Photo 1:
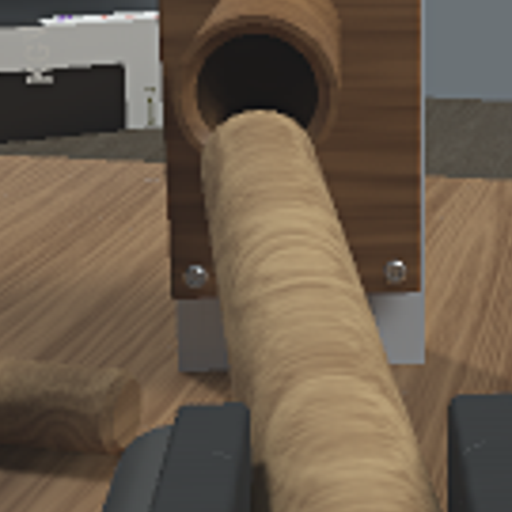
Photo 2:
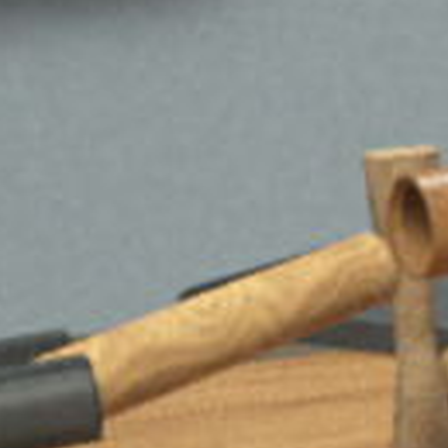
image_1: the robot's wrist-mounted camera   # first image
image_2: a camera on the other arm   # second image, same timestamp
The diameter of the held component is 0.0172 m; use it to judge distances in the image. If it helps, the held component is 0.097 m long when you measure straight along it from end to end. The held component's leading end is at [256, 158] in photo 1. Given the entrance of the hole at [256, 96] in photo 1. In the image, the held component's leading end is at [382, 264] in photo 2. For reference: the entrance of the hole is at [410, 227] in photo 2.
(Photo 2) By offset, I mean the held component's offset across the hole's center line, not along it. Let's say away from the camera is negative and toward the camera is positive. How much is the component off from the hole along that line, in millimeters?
-1.1 mm
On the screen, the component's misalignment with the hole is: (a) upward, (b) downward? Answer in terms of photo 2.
(b) downward
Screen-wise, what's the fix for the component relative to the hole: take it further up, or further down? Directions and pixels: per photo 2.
Take it further up on the screen.
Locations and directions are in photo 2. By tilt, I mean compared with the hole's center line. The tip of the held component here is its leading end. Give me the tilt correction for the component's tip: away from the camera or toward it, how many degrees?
Toward the camera, 7°
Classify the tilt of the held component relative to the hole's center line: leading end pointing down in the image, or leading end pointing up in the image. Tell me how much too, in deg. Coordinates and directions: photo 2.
up, 11°
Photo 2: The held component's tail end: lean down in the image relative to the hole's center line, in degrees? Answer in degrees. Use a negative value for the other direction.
11
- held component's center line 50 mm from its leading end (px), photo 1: [299, 333]
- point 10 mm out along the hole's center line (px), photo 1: [251, 111]
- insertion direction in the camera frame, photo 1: [-0.09, -0.22, 0.97]
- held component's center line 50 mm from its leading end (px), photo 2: [198, 338]
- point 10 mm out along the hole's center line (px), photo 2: [372, 232]
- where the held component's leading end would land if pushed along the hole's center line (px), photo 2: [413, 259]
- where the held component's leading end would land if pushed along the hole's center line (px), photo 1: [260, 144]
